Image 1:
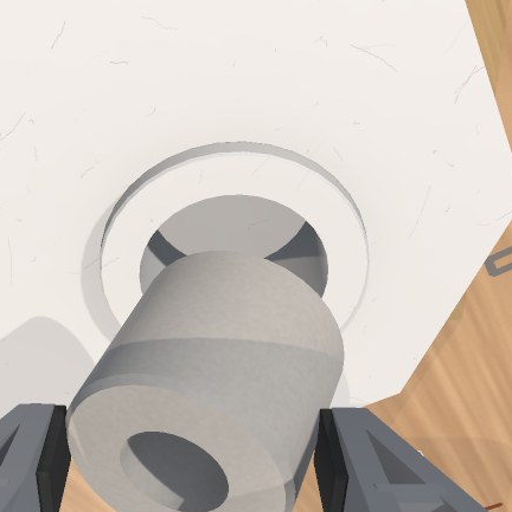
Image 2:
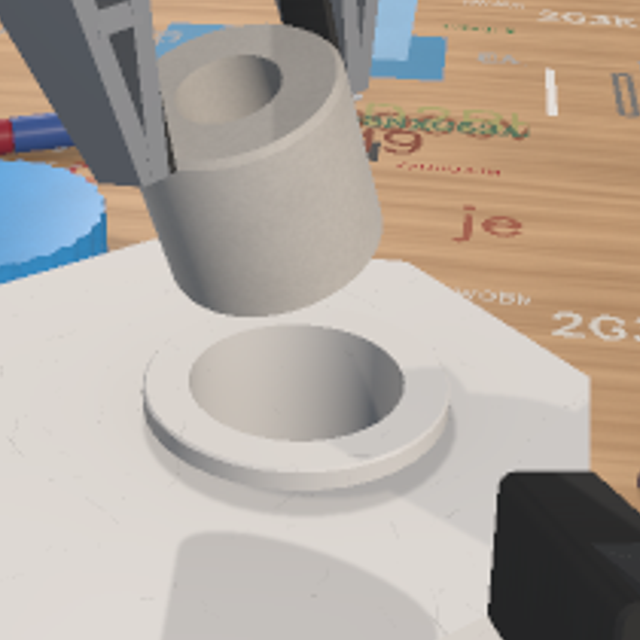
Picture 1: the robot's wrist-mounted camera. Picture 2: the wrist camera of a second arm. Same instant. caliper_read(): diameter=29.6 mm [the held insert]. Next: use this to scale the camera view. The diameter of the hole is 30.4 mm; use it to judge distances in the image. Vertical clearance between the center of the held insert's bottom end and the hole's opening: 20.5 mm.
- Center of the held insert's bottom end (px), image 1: (239, 343)
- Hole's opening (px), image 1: (233, 279)
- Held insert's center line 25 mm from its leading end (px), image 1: (175, 470)
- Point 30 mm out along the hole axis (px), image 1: (238, 414)
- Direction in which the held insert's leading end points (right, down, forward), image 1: [0.35, -0.70, 0.62]
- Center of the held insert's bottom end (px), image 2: (275, 238)
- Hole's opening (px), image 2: (296, 379)
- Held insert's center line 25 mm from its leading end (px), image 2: (229, 92)
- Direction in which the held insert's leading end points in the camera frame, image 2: [0.31, 0.71, 0.63]
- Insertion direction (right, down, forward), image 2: [0.05, 0.88, 0.47]
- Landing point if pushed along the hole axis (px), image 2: (273, 367)
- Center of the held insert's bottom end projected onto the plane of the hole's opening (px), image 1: (235, 256)
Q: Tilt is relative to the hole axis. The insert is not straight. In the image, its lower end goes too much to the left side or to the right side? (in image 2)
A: right
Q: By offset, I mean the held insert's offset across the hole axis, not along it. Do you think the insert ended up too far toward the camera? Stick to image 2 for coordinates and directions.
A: No
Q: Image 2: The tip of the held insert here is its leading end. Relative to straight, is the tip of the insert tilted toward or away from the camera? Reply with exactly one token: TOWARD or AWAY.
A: AWAY
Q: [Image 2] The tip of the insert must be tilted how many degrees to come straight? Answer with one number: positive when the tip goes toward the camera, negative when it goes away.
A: +15°
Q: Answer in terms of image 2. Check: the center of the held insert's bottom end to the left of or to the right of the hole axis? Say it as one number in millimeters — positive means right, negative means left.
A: -3
